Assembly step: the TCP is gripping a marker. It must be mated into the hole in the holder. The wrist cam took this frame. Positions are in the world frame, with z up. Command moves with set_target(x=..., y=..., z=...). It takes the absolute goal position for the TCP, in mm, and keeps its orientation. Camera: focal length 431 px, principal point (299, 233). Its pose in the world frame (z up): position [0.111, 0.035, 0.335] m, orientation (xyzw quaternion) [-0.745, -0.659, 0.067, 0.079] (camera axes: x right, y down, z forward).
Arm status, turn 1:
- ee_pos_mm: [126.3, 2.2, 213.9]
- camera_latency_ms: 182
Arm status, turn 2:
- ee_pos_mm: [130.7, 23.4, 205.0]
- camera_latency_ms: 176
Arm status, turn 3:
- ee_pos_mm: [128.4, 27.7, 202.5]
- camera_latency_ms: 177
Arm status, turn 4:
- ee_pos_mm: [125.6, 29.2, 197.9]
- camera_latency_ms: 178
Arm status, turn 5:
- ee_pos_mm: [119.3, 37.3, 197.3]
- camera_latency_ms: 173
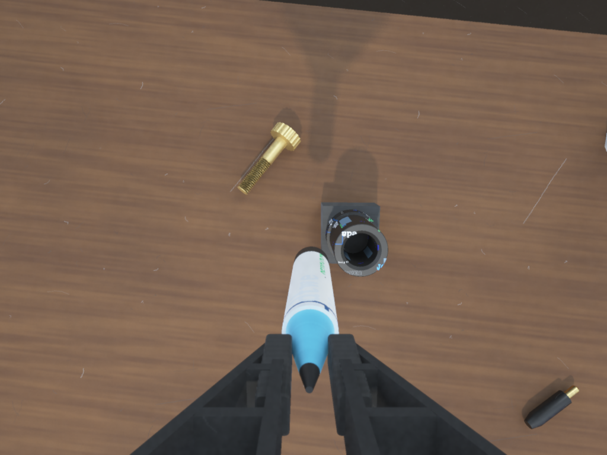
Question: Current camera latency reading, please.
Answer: 173 ms

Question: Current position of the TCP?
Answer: [119.3, 37.3, 197.3]
